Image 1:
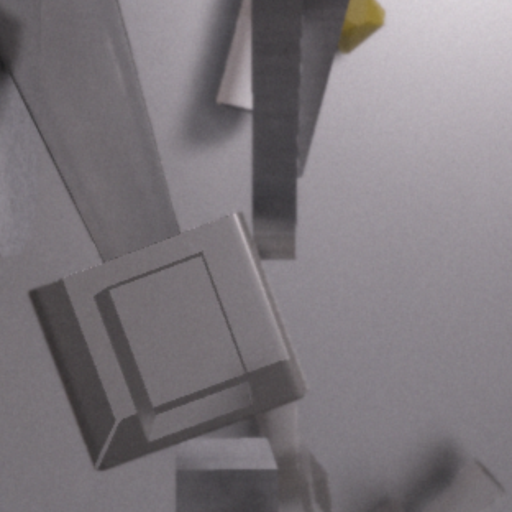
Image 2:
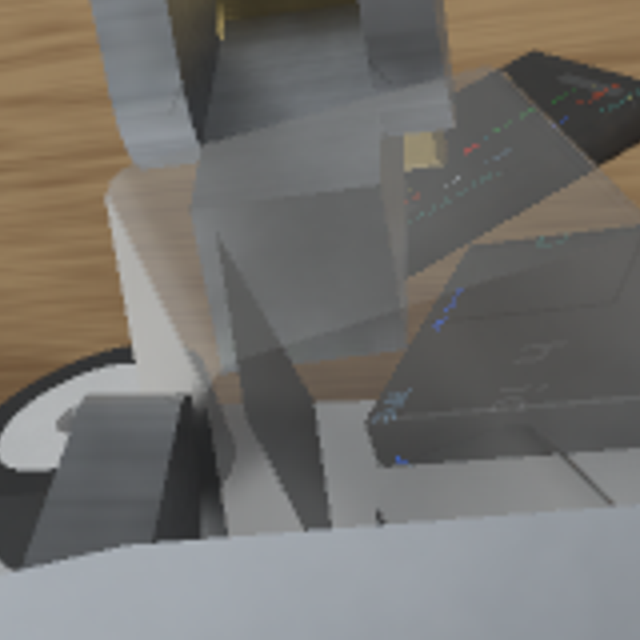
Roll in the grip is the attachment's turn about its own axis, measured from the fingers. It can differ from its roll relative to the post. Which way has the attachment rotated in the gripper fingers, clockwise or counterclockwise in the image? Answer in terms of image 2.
Counterclockwise

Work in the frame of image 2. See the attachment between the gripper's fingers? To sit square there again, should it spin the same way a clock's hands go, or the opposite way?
It should spin the same way as a clock's hands, by 6°.

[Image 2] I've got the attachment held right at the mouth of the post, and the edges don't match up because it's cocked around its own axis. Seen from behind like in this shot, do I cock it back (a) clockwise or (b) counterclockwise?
b

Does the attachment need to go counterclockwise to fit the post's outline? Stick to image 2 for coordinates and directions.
Yes

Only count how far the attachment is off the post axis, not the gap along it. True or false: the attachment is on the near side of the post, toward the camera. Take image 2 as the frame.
True

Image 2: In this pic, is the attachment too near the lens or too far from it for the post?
Too near

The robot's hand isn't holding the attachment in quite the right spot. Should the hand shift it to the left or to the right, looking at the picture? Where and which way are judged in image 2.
It should shift it to the left.

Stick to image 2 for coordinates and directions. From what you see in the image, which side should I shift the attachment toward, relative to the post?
The left

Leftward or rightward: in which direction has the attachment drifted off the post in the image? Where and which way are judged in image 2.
Rightward

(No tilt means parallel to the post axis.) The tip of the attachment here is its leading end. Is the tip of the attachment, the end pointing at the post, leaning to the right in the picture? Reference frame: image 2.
No

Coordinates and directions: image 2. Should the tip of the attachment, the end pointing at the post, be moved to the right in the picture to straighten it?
Yes

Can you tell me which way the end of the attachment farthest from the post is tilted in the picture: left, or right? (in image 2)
Right
